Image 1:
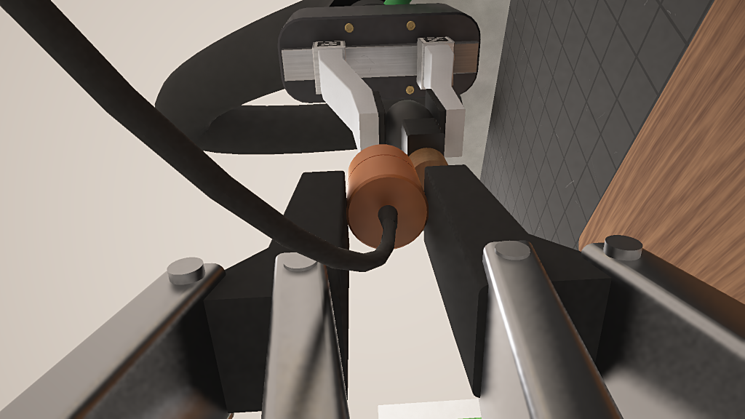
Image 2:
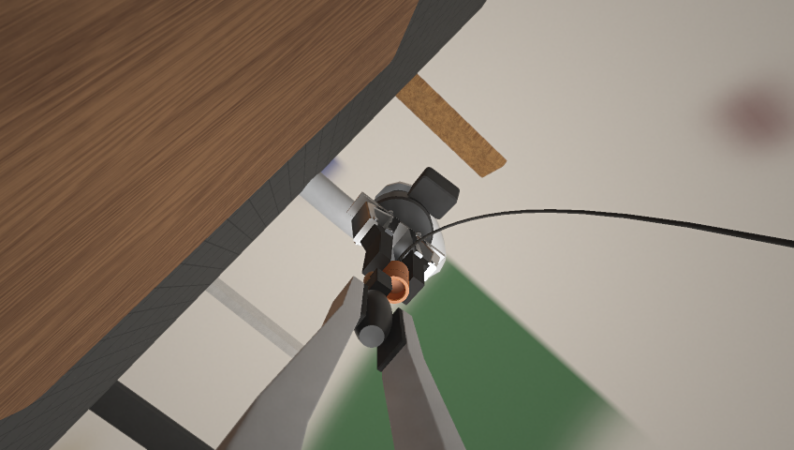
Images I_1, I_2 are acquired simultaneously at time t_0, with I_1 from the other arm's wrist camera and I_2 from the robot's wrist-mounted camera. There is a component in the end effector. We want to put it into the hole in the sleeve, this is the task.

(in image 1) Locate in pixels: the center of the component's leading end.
(430, 180)

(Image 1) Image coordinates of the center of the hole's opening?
(381, 177)

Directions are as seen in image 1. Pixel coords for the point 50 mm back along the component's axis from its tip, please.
(406, 121)

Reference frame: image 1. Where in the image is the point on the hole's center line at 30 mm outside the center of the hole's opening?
(375, 146)

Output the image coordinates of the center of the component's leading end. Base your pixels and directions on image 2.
(373, 280)

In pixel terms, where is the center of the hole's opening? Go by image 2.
(393, 290)

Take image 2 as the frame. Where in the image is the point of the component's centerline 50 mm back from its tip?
(372, 327)

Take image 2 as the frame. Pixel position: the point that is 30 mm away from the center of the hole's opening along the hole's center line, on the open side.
(391, 319)

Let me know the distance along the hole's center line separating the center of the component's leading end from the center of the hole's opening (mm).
1.4 mm

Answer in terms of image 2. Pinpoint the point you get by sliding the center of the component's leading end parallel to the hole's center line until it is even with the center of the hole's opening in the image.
(374, 279)

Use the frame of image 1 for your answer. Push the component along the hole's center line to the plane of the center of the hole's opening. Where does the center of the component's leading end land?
(431, 181)

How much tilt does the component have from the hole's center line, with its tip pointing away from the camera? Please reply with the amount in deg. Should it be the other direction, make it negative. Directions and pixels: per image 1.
6

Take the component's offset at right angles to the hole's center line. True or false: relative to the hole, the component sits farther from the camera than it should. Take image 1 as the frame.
True

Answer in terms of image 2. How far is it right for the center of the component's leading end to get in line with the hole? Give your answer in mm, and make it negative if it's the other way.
12.5

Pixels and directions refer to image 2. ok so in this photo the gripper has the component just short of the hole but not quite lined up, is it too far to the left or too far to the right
too far to the left
